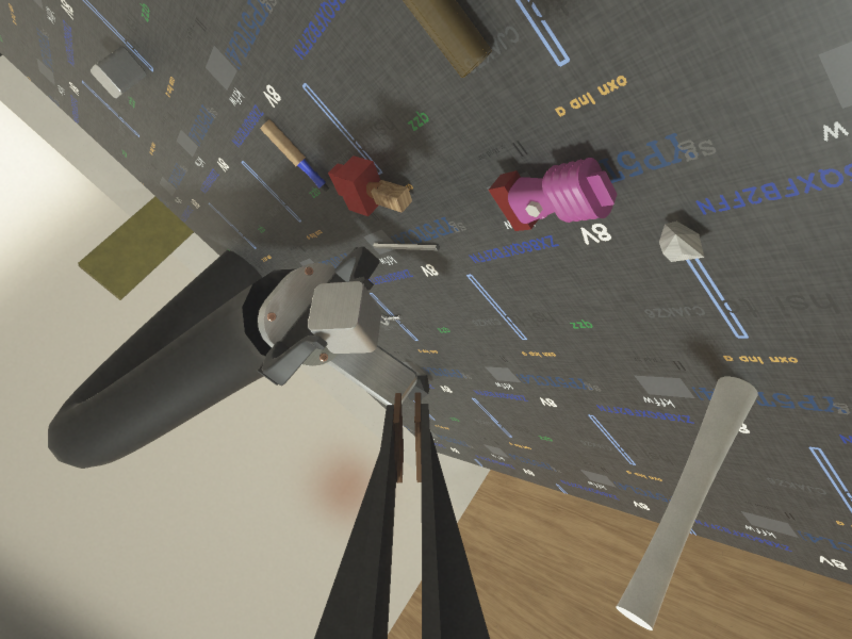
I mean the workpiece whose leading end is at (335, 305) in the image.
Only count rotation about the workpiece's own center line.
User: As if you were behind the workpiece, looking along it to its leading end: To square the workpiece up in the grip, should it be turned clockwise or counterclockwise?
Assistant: counterclockwise
